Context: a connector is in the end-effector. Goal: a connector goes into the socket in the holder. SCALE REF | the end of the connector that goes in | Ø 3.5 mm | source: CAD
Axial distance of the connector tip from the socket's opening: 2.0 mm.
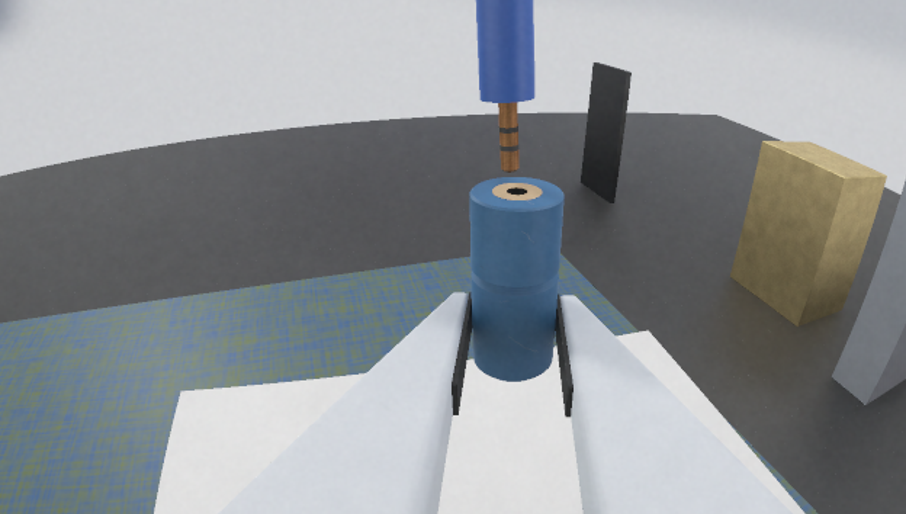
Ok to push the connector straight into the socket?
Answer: No. Tilt the connector's back end 3.5° right, pivoting on its tip. Move the connector 1 mm right and 6 mm toward the camera. Then push it straight in.
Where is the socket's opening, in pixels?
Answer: (517, 191)
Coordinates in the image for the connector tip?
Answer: (510, 170)
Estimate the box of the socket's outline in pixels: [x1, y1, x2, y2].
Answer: [506, 187, 527, 195]
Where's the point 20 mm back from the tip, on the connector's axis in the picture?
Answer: (506, 65)
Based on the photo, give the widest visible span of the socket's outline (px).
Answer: 21
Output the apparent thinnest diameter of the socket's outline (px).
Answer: 7
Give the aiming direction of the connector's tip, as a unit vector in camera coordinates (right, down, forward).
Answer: [0.02, 0.89, 0.45]
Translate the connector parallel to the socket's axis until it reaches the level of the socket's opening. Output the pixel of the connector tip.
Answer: (509, 180)
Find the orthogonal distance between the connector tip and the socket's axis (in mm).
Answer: 6
